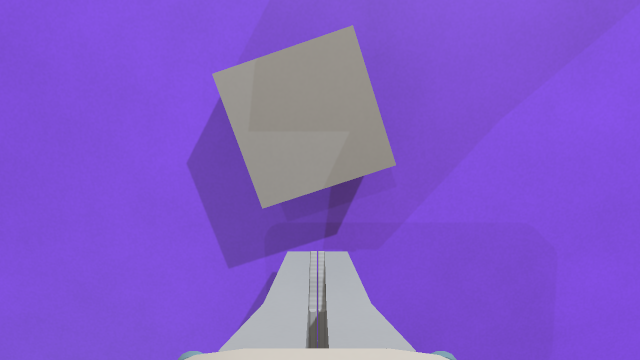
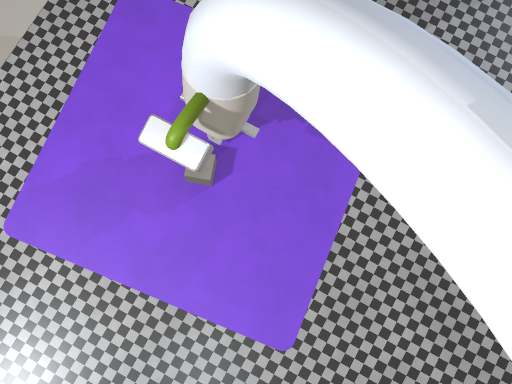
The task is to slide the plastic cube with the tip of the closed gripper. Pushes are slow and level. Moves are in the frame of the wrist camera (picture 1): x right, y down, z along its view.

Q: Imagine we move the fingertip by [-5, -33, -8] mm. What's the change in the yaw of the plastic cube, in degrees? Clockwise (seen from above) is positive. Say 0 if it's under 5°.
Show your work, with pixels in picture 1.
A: The push goes from [317, 281] to [295, 146].
In picture 1, it goes mostly up.
The center of mass is at [307, 112].
The push's line passes left of the center of mass.
Pushing up, left of the center of mass, turns it clockwise.
Answer: 19

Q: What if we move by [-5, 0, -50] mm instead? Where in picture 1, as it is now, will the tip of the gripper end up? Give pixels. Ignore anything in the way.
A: [285, 340]

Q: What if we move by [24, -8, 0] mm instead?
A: [414, 251]

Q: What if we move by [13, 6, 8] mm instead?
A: [366, 299]
